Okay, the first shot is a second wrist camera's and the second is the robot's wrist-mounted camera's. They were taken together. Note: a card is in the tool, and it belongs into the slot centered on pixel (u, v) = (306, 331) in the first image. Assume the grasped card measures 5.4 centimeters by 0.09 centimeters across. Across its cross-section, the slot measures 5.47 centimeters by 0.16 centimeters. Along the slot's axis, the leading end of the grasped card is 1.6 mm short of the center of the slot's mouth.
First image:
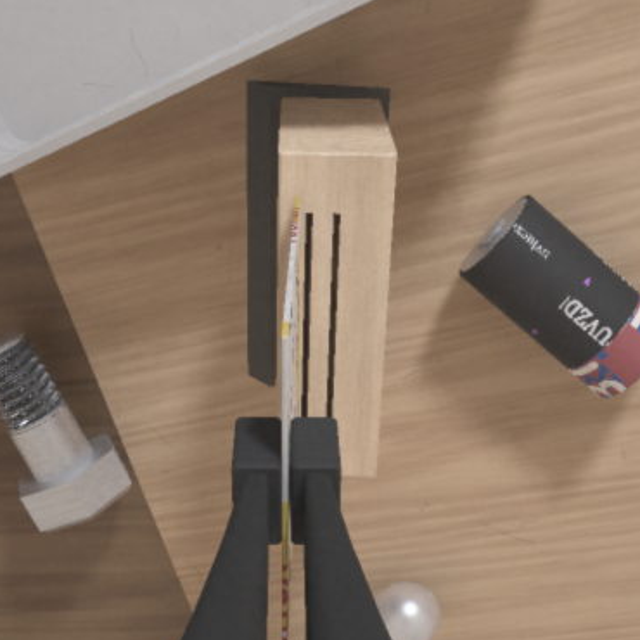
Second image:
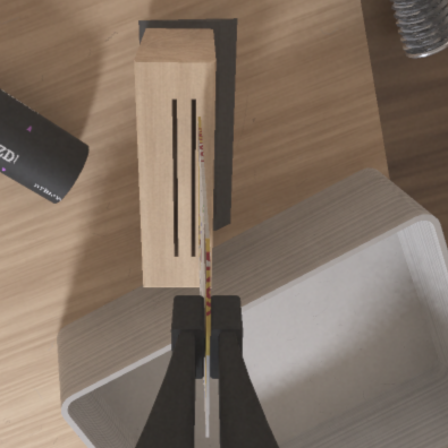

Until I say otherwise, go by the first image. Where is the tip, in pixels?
(297, 316)
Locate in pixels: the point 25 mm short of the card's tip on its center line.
(294, 357)
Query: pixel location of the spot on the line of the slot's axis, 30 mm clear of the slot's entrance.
(307, 389)
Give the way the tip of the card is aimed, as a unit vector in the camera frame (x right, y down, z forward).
[0.03, -0.45, 0.89]
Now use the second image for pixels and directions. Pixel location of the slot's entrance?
(193, 182)
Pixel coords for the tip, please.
(199, 196)
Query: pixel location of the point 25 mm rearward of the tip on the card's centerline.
(201, 231)
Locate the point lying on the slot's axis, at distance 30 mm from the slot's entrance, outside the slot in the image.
(192, 219)
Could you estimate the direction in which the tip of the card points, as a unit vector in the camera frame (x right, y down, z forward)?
[-0.03, -0.58, 0.82]
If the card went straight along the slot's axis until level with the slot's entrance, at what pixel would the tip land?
(199, 194)
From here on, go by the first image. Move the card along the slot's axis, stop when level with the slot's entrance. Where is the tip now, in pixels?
(297, 314)
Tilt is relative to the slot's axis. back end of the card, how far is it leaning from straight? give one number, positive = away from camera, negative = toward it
-3°
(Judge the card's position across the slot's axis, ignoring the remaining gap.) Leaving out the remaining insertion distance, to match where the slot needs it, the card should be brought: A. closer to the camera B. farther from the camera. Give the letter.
B
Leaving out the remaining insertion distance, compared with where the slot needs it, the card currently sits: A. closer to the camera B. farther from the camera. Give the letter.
A
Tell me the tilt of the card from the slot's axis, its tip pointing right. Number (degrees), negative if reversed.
+1
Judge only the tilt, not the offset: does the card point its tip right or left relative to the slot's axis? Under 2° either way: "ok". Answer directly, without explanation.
ok
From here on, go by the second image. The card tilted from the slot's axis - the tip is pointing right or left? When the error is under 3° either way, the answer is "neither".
neither
